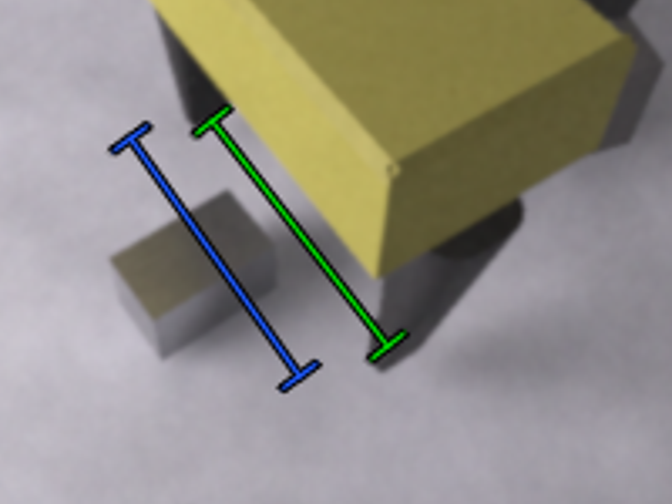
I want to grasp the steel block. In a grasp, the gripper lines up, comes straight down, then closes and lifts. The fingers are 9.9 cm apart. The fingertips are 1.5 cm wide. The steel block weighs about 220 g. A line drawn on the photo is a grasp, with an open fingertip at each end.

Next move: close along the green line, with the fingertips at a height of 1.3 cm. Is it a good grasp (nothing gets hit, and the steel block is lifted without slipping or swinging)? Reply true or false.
false
